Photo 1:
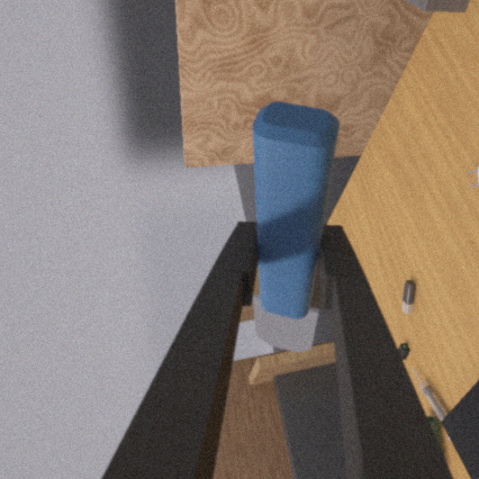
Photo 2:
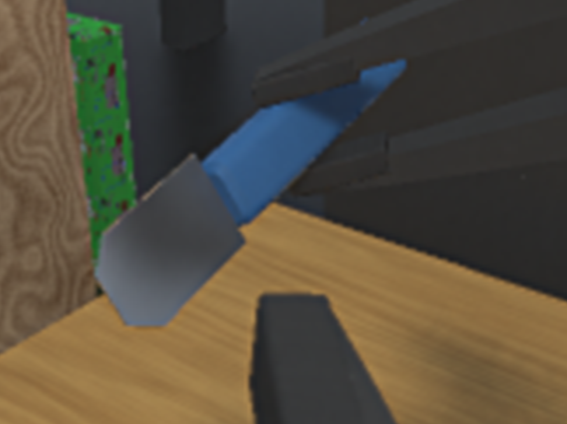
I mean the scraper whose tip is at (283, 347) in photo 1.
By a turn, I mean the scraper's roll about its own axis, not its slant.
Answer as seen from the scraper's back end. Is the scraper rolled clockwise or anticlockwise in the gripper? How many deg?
12° clockwise
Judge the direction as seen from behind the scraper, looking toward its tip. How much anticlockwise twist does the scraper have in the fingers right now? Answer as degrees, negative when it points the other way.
-12
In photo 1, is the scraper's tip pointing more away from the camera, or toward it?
away
